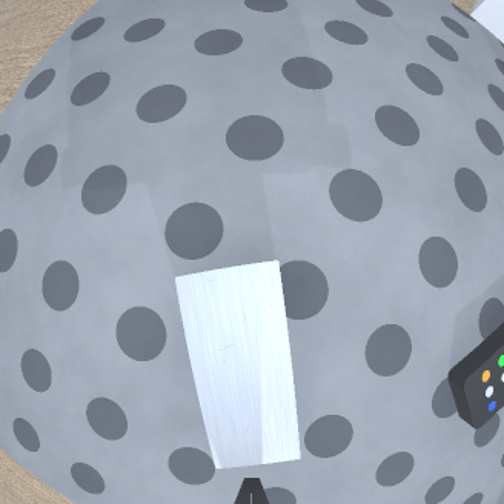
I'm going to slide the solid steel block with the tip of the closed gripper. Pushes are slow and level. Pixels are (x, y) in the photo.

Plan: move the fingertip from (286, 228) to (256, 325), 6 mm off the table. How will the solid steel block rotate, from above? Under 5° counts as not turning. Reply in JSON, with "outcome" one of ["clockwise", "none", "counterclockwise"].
{"outcome": "none"}

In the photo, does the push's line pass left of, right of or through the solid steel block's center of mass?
Through it

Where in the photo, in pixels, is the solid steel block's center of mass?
(243, 369)
